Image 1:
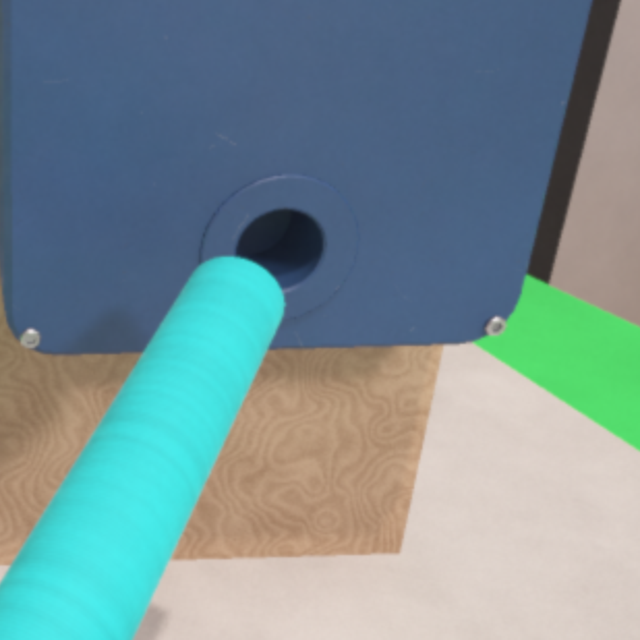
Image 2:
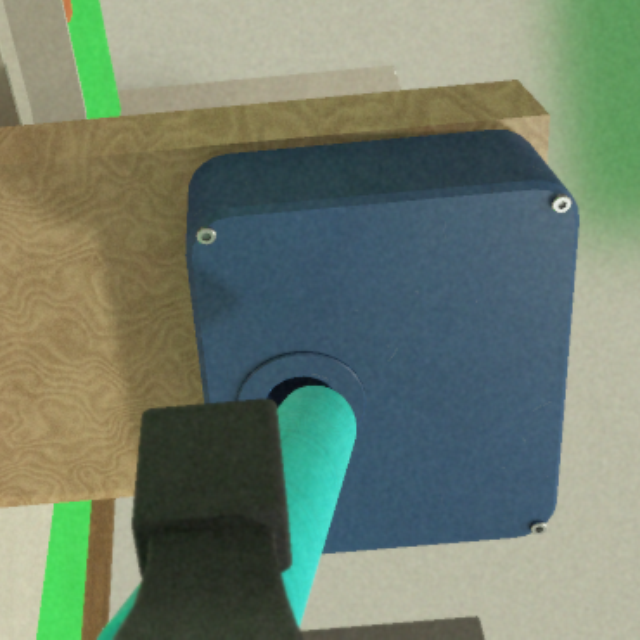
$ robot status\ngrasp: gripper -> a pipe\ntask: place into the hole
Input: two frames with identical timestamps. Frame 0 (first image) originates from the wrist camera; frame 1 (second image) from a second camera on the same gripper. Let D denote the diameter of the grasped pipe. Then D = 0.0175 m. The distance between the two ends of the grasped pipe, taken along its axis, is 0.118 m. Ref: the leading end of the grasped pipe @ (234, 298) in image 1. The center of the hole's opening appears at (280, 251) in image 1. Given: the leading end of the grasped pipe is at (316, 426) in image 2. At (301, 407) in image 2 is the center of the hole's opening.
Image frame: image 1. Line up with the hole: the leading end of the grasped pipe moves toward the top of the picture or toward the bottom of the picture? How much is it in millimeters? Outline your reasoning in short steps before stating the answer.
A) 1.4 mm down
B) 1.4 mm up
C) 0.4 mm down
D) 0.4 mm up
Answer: Tip at (234, 298), hole at (280, 251)
Gap along the axis ≈ 25.9 mm
Pushed straight in, it lands at (200, 246)
Its miss has a component of 6.3 px toward the top of the picture
Scale that way ≈ 4.53 px/mm
Offset = 6.3 / 4.53 = 1.4 mm
Answer: A
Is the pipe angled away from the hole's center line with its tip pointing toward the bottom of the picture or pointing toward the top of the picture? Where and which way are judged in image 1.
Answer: Up
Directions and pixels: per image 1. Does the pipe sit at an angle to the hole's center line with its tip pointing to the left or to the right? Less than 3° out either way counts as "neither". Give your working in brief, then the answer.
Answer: Tip at (234, 298)
50 mm back along its center line: (134, 483)
If it were straight, that would be at (339, 457)
The difference has a component of 181.4 px to the left
At about 7.22 px/mm, that's 181.4 / 7.22 = 25.1 mm
Its tail end leans asin(25.1 / 50) = 30° that way, so its tip points to the right
Answer: Right
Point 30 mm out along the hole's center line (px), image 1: (334, 314)
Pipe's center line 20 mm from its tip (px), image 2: (305, 447)
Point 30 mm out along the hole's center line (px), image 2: (314, 498)
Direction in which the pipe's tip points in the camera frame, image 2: [0.20, 0.10, 0.97]
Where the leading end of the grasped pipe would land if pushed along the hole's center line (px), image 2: (304, 352)
